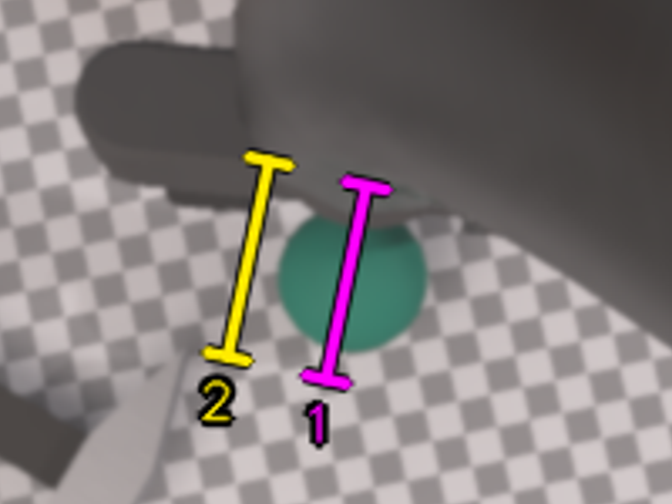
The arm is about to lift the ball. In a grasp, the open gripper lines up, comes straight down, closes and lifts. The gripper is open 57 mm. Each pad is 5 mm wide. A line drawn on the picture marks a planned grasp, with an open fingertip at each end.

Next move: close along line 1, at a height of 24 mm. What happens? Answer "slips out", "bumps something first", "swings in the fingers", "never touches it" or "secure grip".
secure grip
